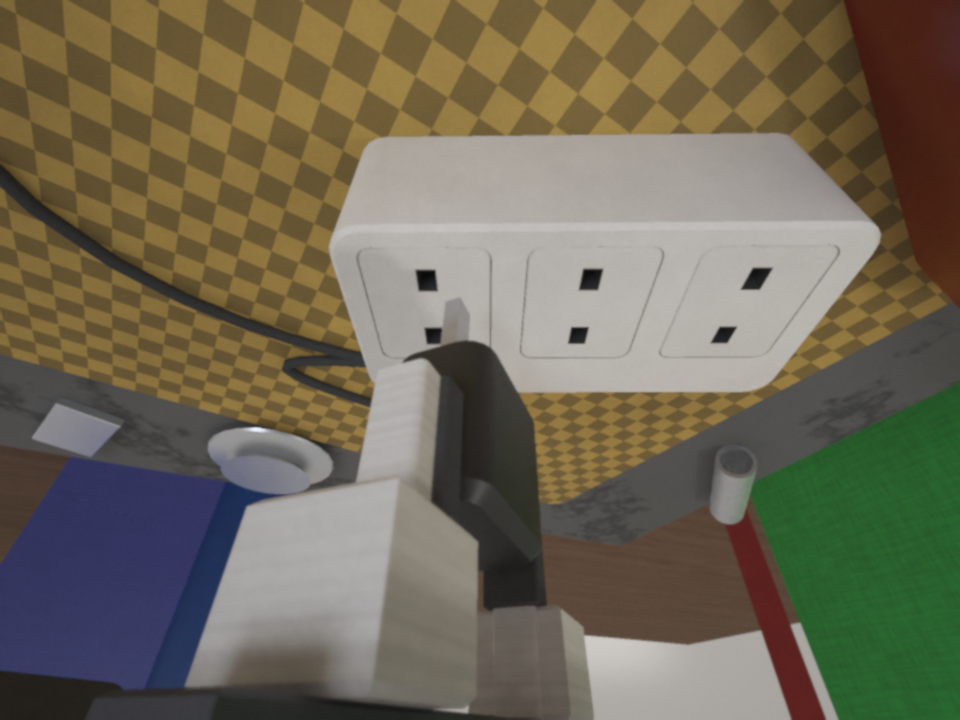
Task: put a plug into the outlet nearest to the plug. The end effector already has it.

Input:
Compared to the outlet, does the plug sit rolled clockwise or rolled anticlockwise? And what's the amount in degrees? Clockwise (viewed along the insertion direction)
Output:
anticlockwise, 22°
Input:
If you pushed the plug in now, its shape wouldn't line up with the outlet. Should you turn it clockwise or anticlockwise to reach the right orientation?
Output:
Turn it clockwise.
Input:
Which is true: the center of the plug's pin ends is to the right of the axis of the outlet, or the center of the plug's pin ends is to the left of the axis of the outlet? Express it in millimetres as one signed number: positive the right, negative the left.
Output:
12.7
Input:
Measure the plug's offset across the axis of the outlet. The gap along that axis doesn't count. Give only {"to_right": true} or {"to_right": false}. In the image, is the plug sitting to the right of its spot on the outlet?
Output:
{"to_right": true}
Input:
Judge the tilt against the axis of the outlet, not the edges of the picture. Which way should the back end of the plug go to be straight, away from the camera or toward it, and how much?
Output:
Away from the camera, 2 degrees.
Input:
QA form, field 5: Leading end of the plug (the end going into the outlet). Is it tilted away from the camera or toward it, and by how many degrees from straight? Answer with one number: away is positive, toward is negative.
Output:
2°
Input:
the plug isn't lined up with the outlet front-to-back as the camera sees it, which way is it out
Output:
forward, toward the camera
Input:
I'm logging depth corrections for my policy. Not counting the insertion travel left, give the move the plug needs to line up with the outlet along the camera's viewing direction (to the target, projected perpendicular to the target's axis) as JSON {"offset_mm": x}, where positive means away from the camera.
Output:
{"offset_mm": 2.8}
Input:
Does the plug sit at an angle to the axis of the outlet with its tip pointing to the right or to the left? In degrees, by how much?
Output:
right, 1°
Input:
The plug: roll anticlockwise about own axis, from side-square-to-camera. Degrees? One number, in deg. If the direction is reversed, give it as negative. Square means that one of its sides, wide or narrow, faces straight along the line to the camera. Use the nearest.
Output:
25
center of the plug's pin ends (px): [474, 335]
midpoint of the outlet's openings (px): [430, 310]
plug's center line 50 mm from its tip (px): [466, 516]
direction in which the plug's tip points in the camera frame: [0.02, -0.74, 0.67]
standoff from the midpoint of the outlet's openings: 11.5 mm
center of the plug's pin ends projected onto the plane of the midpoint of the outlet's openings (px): [475, 306]
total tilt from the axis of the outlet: 3°
